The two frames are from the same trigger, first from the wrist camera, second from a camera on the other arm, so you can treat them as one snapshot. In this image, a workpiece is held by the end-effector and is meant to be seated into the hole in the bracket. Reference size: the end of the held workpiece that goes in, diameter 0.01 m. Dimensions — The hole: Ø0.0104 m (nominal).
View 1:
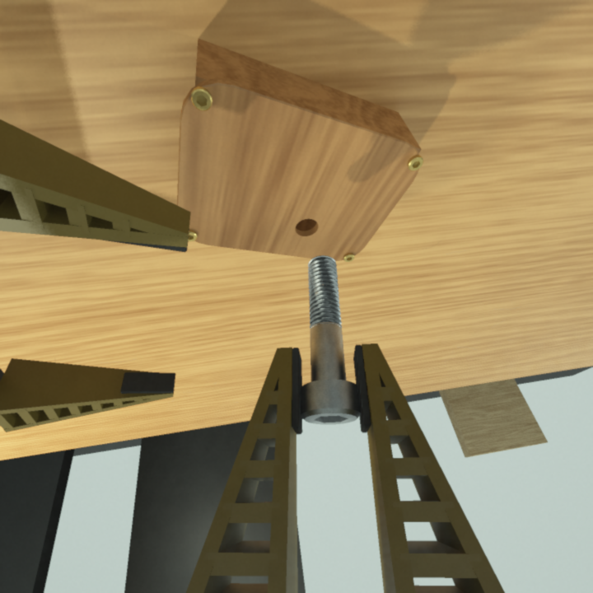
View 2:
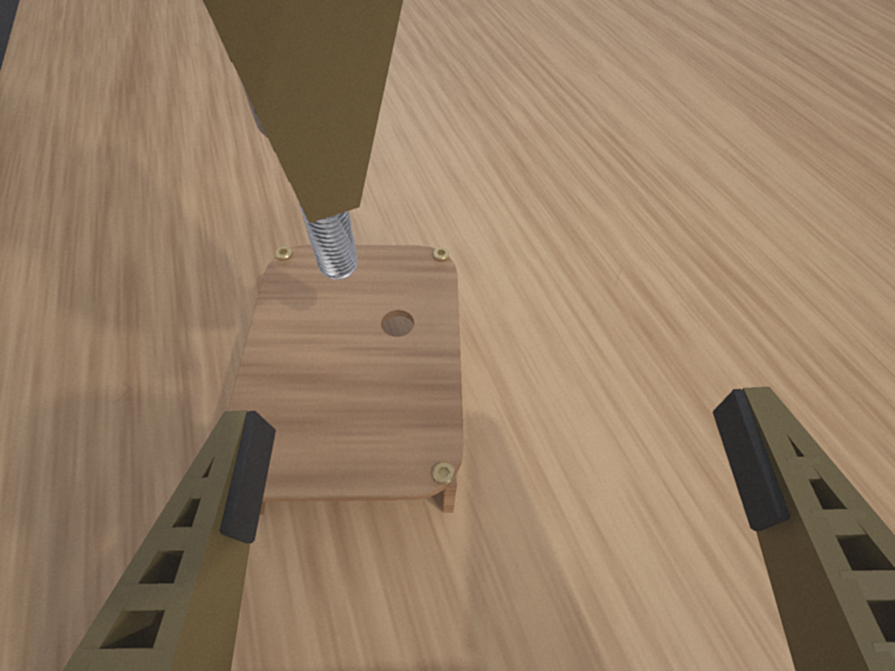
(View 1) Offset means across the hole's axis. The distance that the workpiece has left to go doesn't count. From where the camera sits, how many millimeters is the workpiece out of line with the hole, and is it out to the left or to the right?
2.6 mm, to the right

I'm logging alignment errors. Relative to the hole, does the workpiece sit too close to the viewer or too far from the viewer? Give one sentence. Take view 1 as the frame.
It sits too close to the viewer.

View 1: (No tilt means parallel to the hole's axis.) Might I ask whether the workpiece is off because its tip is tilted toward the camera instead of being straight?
No

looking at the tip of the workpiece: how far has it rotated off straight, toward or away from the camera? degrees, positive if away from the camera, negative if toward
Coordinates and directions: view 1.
+2°

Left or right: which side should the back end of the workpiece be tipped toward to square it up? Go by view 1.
Right

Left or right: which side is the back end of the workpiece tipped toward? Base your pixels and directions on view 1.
Left

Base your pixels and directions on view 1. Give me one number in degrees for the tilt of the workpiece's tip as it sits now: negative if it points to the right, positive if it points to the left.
-8°
